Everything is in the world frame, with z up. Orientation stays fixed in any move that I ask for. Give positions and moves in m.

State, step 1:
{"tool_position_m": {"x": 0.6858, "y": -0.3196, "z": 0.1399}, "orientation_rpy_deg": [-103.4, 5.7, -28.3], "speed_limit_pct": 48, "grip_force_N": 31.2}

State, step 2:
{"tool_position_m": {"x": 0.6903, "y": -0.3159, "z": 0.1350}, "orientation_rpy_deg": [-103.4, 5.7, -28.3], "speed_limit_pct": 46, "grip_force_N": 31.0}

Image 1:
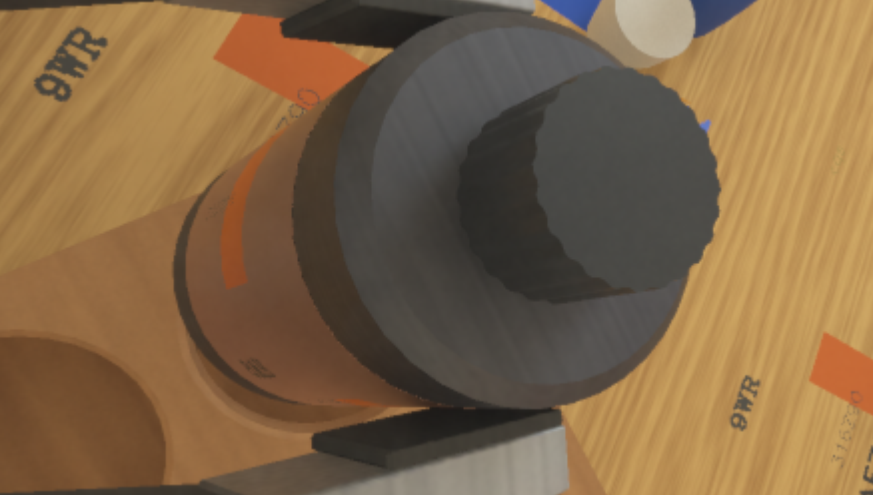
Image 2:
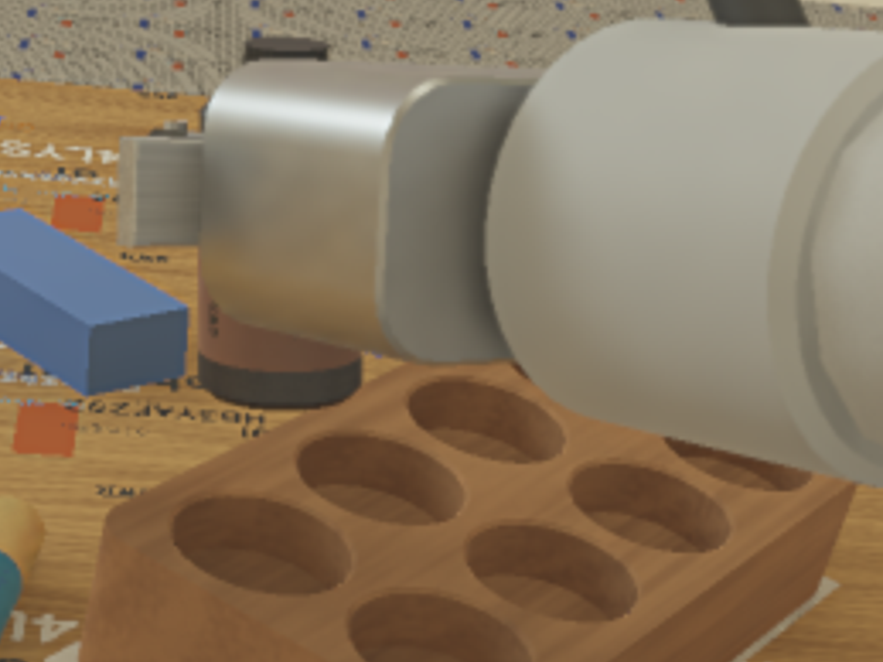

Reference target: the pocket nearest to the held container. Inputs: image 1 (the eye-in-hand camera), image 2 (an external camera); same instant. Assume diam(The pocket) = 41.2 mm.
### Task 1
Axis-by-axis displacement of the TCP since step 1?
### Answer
{"x": 0.0045, "y": 0.0037, "z": -0.0049}
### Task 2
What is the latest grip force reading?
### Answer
31.0 N
